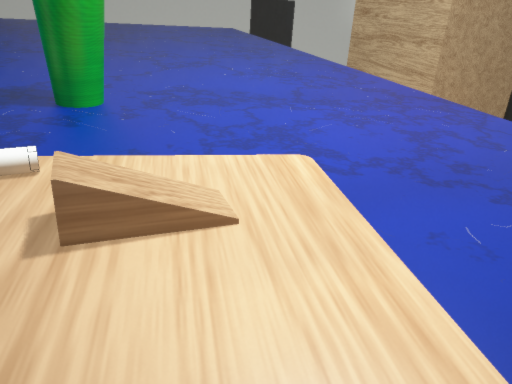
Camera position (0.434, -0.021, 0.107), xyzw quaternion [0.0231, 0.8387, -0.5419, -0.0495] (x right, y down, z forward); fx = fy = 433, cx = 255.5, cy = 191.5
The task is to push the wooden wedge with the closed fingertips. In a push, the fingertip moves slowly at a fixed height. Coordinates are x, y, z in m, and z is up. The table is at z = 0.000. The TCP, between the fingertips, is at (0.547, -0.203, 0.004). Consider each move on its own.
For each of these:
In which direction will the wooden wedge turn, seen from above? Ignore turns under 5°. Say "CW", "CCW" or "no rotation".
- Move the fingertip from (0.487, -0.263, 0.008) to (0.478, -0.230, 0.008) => no rotation
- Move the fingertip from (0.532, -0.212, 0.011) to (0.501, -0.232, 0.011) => CW
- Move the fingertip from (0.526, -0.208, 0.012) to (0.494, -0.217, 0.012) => no rotation
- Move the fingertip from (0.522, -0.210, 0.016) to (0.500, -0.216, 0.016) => no rotation
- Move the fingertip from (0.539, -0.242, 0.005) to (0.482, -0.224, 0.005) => no rotation
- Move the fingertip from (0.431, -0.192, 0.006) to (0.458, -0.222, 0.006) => CCW
